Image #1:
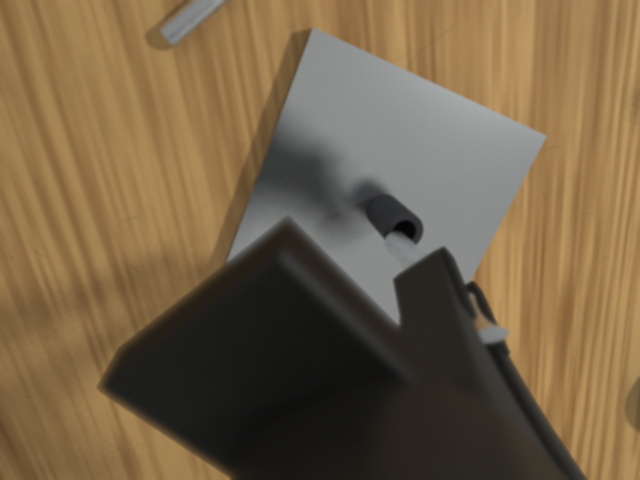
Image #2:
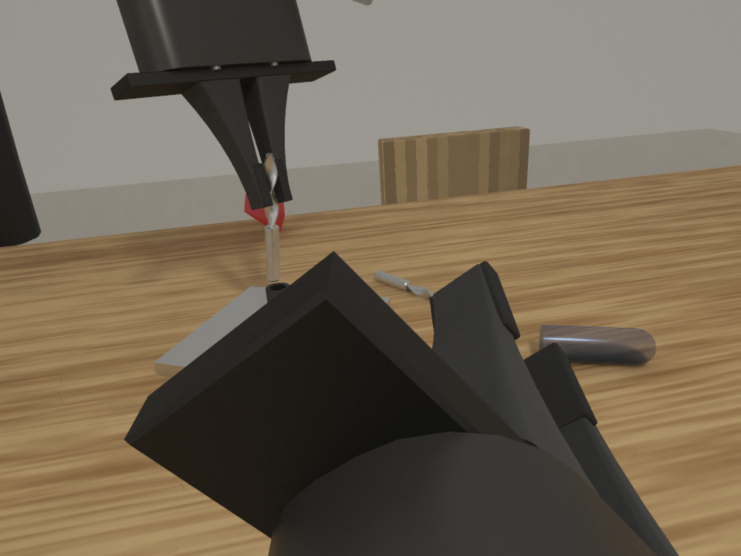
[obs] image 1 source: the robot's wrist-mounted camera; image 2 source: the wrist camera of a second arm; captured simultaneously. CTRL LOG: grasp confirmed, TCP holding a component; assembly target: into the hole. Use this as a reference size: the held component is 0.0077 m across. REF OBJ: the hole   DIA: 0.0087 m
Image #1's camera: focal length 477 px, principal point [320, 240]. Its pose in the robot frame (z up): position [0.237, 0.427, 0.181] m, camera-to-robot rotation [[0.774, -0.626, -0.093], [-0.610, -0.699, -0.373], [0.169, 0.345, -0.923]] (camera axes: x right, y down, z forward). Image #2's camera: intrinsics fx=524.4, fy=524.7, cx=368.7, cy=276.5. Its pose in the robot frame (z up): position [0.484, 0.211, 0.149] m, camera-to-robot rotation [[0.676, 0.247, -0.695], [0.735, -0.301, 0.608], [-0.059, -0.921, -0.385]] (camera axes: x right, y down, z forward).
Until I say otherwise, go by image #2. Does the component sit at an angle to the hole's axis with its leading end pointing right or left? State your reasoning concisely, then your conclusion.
Leading end at [273, 279]
50 mm back along its center line: [270, 192]
If it were straight, that would be at [261, 193]
The difference has a component of 9.5 px right
At about 1.91 px/mm, that's 9.5 / 1.91 = 5.0 mm
Its tail end leans asin(5.0 / 50) = 6° that way, so its leading end points left
Final answer: Left

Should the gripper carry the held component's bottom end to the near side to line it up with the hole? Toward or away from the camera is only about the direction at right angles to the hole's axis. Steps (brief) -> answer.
Image #2: leading end at [273, 279], hole at [277, 287]
Image #1: leading end at [394, 242], hole at [404, 232]
Let g be the gap along the axis, d the offset away from image #2's camera, and s the offset to the right in image #2
s ≈ -1.7 mm
In image #2 it looks 4.5 mm out along the axis: 0.92 g + 0.39 d = 4.5
In image #1 it looks 4.6 mm across the axis (down is positive): 0.8 d - 0.6 s = 4.6
Solving: g = 3.0 mm, d = 4.5 mm
Final answer: Yes

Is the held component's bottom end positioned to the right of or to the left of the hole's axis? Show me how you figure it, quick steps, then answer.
Leading end at [273, 279], hole at [277, 287]
Gap along the axis ≈ 3.0 mm
Pushed straight in, it lands at [274, 284]
Its miss has a component of 3.0 px left
Scale that way ≈ 1.8 px/mm
Offset = 3.0 / 1.8 = 1.7 mm
Final answer: Left

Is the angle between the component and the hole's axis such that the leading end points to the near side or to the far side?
Near side

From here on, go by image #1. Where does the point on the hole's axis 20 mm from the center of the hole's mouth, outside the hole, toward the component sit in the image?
[426, 253]

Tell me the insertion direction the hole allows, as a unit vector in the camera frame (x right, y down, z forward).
[-0.17, -0.35, 0.92]

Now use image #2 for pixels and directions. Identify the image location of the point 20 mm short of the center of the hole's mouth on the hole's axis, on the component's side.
[273, 254]

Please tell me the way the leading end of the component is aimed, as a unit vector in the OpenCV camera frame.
[-0.03, 0.94, 0.33]

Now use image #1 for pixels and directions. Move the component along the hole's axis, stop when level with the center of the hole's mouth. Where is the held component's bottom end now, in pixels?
[392, 239]

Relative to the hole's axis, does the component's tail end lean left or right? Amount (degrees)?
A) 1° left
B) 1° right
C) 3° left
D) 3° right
C

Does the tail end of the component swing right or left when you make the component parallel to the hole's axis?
Right
